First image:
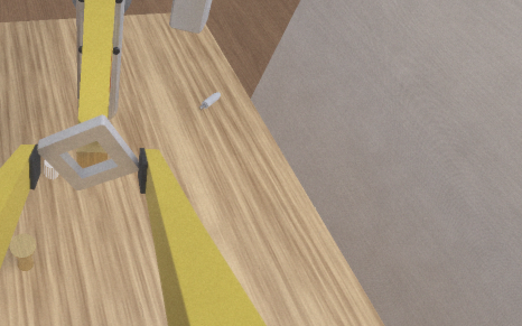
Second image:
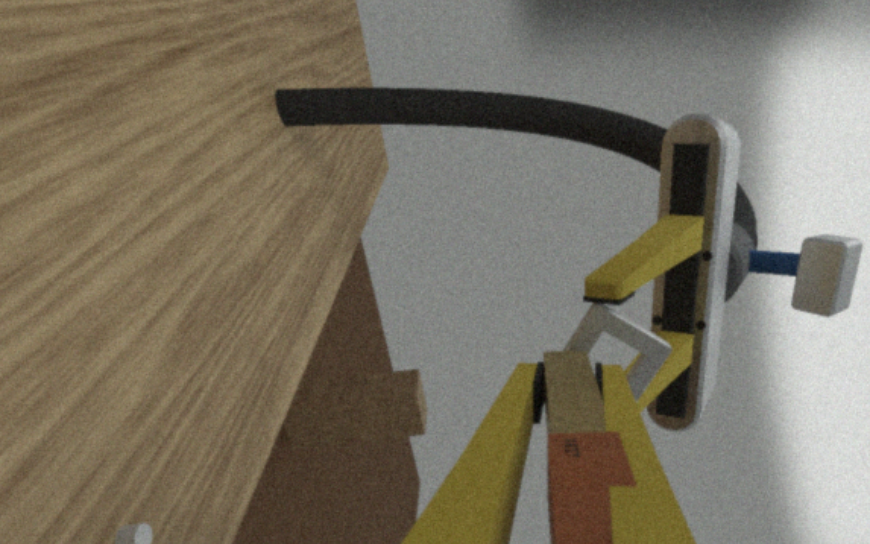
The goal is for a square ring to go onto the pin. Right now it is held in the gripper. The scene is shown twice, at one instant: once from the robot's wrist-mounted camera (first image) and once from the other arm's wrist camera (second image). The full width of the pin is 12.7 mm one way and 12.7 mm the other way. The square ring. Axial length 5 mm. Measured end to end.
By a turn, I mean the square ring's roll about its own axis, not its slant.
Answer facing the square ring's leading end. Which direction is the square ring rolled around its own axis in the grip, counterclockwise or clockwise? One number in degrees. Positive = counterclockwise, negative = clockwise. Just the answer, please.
-31

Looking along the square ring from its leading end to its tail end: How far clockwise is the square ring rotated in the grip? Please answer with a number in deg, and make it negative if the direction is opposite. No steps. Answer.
31

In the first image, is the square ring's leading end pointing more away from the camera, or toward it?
away

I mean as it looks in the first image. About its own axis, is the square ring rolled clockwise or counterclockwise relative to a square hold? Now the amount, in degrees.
counterclockwise, 31 degrees

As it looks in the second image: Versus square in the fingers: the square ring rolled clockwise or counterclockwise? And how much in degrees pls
clockwise, 31 degrees
